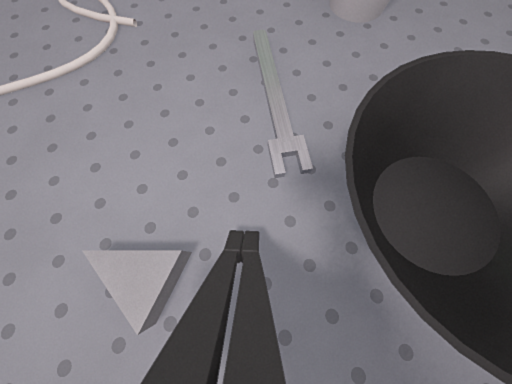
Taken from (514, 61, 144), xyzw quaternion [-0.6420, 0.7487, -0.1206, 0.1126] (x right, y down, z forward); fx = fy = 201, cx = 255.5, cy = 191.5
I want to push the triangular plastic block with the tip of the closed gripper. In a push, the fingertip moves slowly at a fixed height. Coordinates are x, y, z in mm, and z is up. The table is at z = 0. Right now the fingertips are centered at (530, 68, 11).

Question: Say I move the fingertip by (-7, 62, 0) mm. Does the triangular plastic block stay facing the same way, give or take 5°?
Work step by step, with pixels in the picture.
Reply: The push goes from (244, 236) to (148, 263).
In the picture, it goes mostly left.
The center of mass is at (143, 275).
The push's line passes above the center of mass.
Pushing left, above the center of mass, turns it counterclockwise.
Answer: No

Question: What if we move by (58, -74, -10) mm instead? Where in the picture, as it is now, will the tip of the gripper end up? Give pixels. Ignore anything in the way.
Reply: (326, 151)

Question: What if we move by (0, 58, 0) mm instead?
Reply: (155, 250)
